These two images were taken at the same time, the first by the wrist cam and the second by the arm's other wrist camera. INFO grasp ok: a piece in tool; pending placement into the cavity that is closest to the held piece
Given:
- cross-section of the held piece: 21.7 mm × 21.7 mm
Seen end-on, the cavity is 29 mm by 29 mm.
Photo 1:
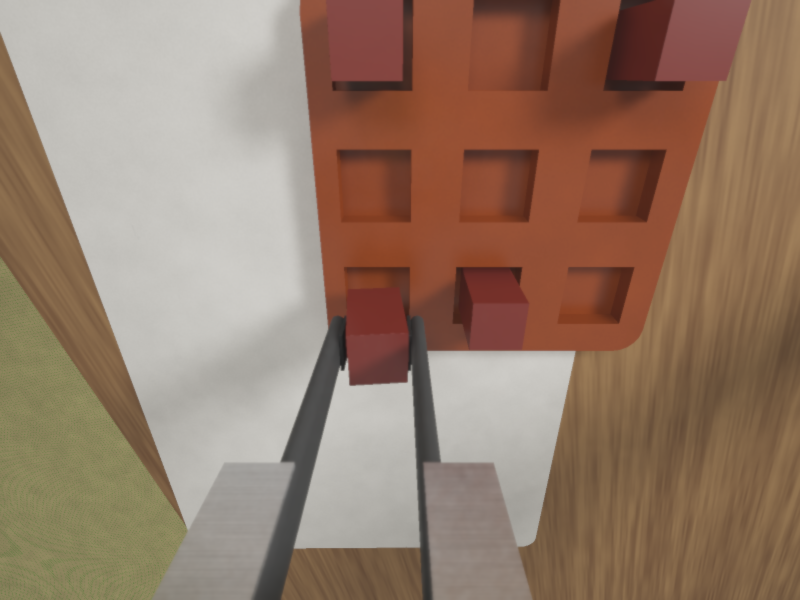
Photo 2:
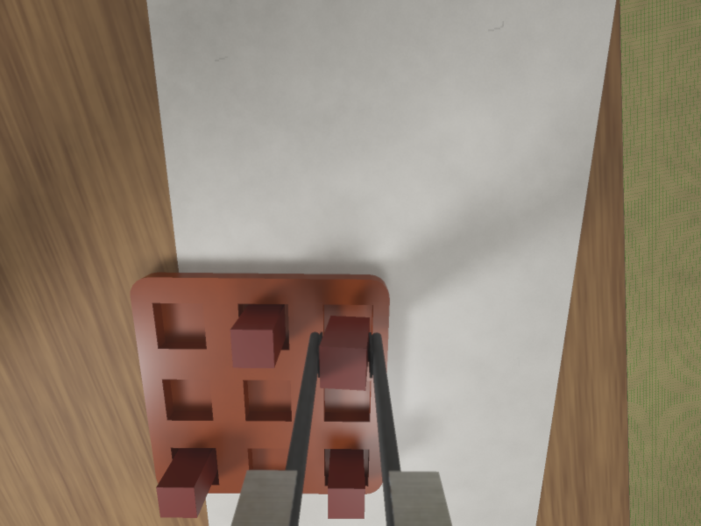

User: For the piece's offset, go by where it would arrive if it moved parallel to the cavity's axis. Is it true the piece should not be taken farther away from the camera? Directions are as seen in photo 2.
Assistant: No

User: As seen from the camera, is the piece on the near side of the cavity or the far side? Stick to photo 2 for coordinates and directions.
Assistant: near

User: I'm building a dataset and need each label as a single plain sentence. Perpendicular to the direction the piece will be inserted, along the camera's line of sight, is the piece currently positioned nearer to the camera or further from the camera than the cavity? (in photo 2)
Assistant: It is positioned nearer to the camera.

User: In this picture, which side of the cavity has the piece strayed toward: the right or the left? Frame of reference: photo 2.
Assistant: It has strayed toward the right.

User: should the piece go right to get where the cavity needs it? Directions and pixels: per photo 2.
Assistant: no

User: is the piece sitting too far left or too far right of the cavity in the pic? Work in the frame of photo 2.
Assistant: too far right

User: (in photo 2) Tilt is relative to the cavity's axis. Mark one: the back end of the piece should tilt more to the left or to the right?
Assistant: right
